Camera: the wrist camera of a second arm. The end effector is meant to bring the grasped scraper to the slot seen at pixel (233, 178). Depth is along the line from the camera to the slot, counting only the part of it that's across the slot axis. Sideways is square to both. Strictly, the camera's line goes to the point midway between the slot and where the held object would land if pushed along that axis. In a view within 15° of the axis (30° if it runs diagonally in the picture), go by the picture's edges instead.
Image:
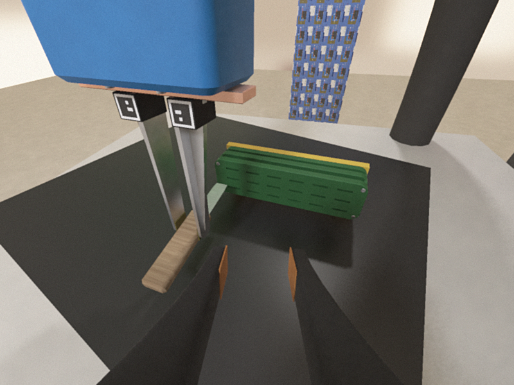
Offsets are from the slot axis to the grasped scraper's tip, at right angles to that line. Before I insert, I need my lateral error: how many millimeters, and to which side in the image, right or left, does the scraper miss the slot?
7 mm, left
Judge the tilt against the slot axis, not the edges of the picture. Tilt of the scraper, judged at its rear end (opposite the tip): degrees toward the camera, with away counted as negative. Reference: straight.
-5°
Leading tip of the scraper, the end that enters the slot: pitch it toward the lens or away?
Away
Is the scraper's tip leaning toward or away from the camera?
It's leaning toward the camera.
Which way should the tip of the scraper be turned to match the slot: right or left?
Right
